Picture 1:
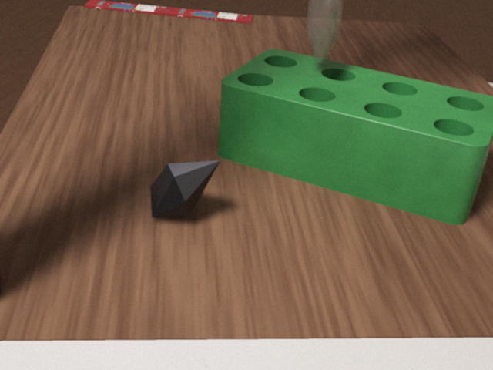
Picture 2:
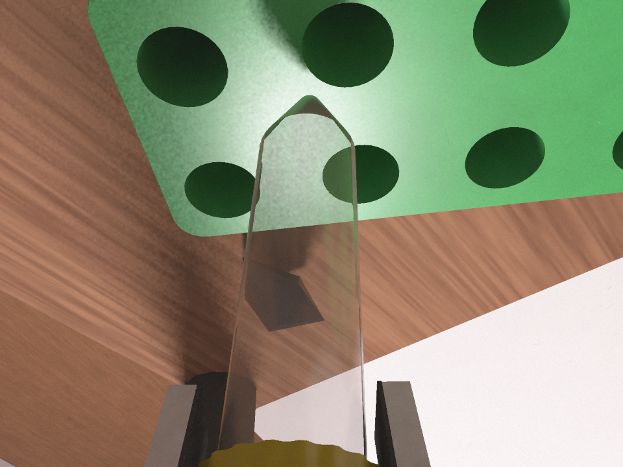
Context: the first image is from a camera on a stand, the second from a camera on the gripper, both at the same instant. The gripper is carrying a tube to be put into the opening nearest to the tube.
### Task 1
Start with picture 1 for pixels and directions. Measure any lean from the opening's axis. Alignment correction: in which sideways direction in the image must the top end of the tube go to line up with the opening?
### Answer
Right
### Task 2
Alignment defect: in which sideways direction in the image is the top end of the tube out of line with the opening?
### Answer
Left
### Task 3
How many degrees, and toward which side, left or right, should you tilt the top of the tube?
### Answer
2 degrees, right
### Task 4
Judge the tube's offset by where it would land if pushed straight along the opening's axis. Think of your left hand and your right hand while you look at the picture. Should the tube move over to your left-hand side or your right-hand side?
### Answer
It should move over to the right-hand side.
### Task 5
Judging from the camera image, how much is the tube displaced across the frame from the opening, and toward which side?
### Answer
14.0 mm toward the left
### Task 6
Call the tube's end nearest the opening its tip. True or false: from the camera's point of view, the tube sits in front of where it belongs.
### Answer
True
